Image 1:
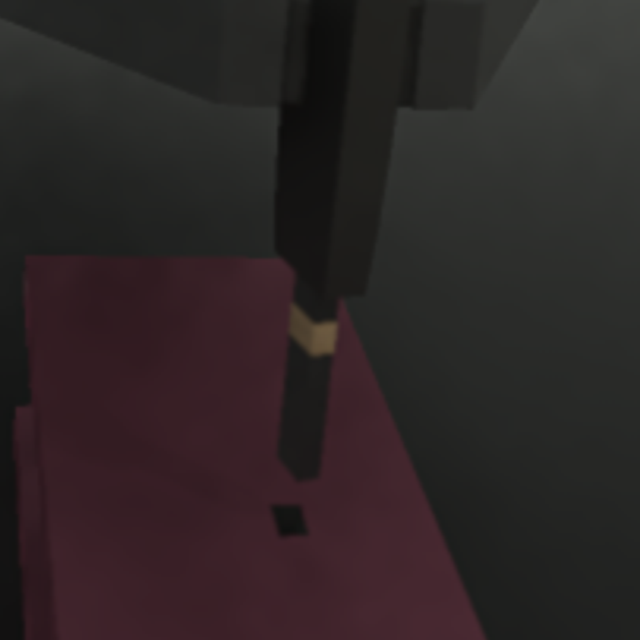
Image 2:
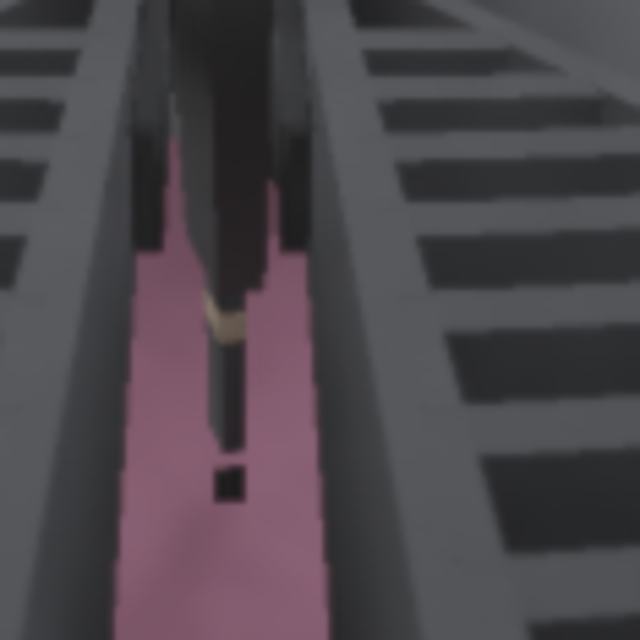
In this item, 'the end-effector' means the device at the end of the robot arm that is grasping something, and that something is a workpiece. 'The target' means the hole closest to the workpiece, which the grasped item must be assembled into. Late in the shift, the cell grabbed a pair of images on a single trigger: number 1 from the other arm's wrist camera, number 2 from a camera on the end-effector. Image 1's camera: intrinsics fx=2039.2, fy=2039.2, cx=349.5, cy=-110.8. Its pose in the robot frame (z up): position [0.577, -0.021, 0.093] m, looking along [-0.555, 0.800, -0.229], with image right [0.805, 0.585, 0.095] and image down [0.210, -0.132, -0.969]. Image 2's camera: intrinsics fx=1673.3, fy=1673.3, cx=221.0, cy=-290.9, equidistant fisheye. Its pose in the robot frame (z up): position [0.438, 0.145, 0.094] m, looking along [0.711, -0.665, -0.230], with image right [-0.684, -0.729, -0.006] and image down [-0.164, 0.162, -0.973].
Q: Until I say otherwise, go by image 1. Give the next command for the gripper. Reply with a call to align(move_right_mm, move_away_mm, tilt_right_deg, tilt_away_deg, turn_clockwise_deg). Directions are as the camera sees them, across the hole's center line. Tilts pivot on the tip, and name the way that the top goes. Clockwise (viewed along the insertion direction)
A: align(-0.2, 0.1, 0, 0, 15)
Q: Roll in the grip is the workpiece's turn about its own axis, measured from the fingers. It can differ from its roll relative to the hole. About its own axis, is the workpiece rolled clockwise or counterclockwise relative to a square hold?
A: Counterclockwise
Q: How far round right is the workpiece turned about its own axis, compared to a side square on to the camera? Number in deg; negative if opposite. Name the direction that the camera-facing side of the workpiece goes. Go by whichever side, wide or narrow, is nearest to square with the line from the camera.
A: +27
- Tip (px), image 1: (297, 468)
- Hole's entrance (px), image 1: (289, 520)
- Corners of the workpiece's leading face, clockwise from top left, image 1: (276, 457), (298, 453), (319, 479), (297, 482)
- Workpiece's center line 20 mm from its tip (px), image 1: (326, 195)
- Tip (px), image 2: (227, 438)
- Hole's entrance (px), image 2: (230, 484)
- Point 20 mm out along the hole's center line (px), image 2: (228, 243)
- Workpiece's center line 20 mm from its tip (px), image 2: (223, 187)
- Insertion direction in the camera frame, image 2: [0.01, 0.97, 0.23]
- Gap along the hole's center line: 4 mm
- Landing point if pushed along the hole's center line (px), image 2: (227, 483)
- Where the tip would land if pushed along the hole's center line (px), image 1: (292, 521)
